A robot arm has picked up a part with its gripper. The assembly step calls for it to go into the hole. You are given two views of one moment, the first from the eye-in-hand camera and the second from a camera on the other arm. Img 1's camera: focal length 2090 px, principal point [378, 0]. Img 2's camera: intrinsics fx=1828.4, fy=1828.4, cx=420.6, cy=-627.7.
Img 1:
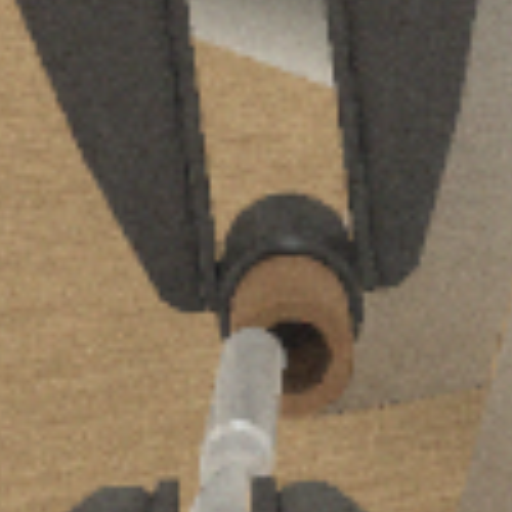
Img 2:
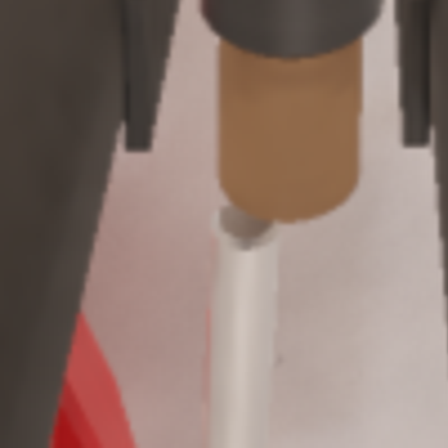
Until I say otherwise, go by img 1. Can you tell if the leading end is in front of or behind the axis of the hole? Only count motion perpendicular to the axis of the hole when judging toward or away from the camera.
In front
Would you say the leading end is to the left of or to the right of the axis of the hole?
Left
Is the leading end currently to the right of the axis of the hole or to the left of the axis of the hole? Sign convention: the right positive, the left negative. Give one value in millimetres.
-3.4
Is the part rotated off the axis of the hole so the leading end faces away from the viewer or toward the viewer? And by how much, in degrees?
0.6° toward
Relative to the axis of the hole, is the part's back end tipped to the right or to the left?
Left
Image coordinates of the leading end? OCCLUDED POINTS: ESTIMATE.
[252, 356]
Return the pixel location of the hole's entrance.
[291, 357]
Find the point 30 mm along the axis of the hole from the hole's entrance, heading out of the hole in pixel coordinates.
[296, 472]
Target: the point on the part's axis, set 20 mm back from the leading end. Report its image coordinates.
[241, 432]
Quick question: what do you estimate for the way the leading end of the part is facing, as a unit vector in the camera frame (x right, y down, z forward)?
[-0.01, -0.13, 0.99]
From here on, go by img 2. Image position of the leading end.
[246, 218]
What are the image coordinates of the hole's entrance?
[289, 175]
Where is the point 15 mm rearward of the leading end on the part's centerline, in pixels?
[238, 372]
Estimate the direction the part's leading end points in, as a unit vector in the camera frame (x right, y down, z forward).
[0.07, -0.96, -0.28]
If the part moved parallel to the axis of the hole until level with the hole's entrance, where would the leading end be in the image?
[246, 188]
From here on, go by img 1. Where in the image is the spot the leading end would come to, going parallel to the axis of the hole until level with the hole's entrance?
[252, 347]
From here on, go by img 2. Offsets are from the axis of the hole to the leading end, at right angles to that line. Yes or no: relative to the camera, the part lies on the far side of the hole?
No
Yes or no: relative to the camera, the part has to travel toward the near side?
No
